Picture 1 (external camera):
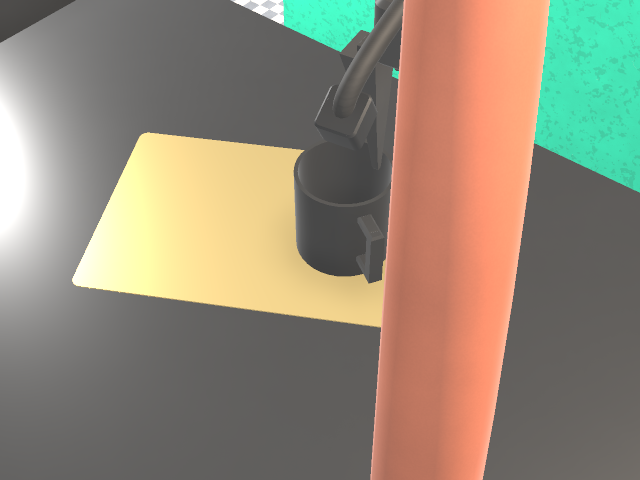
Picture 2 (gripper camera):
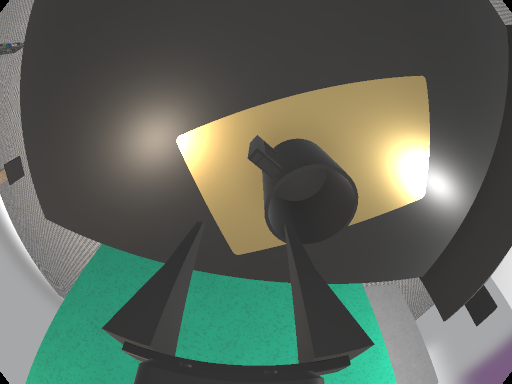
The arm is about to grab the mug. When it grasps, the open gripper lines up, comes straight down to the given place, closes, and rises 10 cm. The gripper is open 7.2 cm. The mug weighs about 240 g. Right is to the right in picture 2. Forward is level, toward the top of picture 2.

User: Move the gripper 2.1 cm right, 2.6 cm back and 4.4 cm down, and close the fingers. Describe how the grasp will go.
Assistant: A finger hits the mug on the way in.

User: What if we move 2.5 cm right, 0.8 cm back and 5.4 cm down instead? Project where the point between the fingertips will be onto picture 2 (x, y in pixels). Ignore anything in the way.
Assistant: (268, 200)

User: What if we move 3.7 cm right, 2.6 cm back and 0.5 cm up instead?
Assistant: (284, 248)
